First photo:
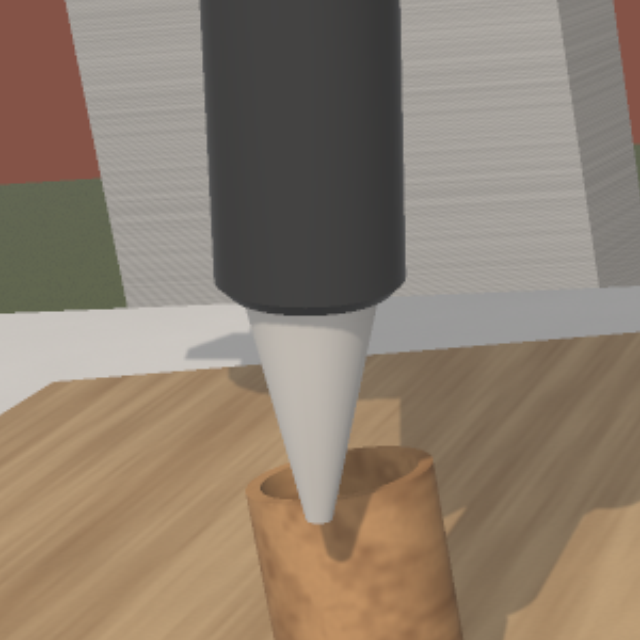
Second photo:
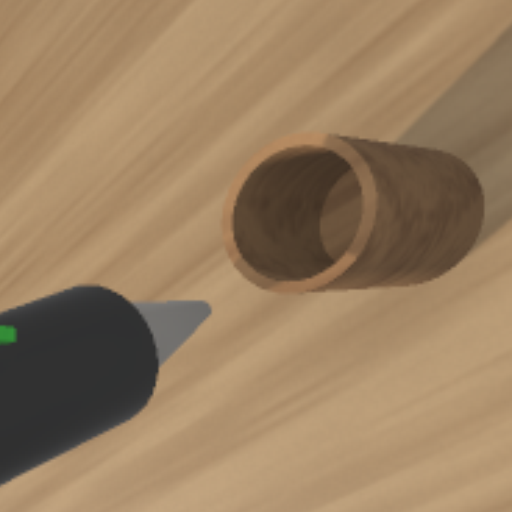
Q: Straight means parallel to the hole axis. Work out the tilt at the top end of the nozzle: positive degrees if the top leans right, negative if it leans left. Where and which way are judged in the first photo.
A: +8°

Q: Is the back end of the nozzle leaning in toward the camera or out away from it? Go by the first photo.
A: toward

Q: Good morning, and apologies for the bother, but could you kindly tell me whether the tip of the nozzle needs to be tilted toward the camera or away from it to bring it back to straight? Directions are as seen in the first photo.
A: Toward

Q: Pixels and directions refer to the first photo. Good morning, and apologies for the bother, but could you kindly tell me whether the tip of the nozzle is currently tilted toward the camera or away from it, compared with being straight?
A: Away

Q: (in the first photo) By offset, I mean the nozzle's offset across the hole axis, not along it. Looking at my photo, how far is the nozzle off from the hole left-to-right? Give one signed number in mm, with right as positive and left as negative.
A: -2.3 mm

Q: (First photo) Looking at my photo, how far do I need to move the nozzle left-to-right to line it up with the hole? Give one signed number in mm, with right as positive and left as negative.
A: +2.3 mm

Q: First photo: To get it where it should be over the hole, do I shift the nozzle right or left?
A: right

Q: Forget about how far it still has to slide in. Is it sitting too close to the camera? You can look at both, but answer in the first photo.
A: Yes

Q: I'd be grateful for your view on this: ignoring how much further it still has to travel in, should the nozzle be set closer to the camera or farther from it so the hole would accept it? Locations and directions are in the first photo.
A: farther
